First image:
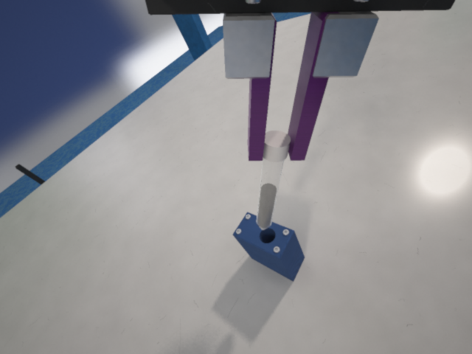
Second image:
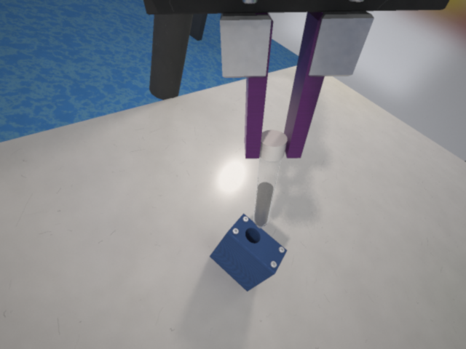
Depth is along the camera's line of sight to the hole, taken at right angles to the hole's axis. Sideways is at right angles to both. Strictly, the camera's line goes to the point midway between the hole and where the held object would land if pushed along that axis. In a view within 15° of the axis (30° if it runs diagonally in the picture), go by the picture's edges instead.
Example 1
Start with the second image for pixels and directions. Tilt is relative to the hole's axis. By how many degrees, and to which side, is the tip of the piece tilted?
16° to the right
